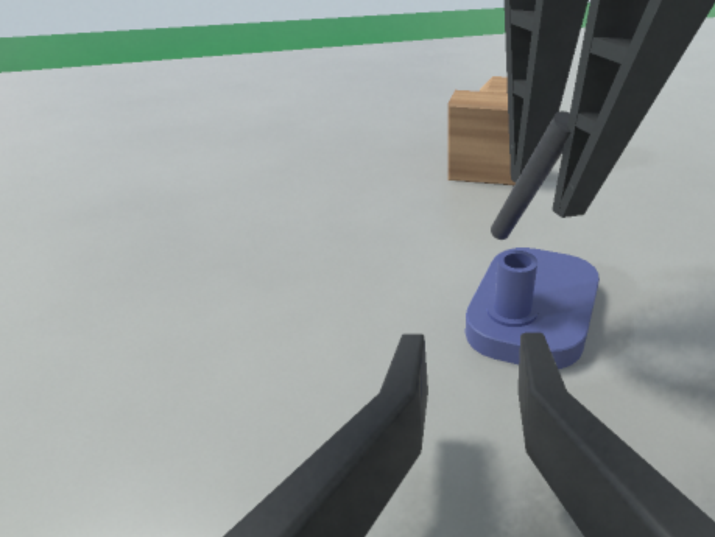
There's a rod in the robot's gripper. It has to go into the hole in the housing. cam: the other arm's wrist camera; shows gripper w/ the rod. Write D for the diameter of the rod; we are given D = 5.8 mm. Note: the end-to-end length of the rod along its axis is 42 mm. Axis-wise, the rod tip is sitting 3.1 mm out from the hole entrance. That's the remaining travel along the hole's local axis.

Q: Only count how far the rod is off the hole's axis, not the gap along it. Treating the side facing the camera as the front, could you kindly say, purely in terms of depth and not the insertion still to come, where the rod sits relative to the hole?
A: Behind it
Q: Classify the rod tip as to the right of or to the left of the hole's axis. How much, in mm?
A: 6 mm left
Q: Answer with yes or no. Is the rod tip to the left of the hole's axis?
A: Yes
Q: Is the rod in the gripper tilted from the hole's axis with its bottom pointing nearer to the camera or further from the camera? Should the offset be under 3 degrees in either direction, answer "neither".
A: Further
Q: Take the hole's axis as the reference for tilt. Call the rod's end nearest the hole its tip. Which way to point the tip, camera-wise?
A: Toward the camera.
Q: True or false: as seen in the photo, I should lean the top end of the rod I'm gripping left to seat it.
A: True
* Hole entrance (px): [517, 260]
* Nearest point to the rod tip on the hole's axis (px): [518, 251]
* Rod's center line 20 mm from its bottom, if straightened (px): [504, 162]
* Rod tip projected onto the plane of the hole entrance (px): [499, 240]
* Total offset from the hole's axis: 11 mm
